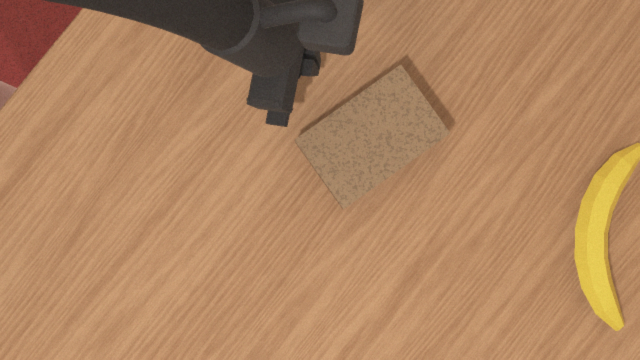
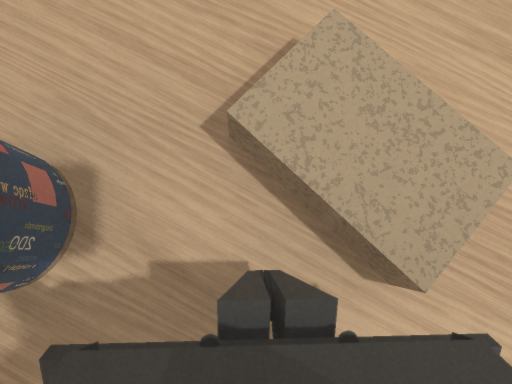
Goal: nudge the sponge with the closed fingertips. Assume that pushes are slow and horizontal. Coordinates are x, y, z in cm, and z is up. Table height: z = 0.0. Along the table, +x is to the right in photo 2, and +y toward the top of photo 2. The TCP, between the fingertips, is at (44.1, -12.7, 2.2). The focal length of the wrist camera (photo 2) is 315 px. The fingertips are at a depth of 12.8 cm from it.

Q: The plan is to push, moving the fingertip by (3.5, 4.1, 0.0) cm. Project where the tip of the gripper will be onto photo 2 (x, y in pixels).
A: (343, 181)

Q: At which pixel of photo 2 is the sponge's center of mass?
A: (362, 150)

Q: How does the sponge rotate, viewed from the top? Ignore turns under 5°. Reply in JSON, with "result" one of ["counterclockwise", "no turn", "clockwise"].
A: {"result": "no turn"}

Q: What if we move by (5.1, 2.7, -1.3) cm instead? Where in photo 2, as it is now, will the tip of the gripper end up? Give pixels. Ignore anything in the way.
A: (368, 216)

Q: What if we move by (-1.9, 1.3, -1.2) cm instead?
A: (220, 247)

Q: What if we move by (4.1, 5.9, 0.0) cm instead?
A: (353, 141)

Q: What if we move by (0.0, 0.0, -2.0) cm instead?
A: (260, 275)

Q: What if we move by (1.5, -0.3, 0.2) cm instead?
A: (300, 288)

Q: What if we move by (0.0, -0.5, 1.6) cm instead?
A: (267, 298)
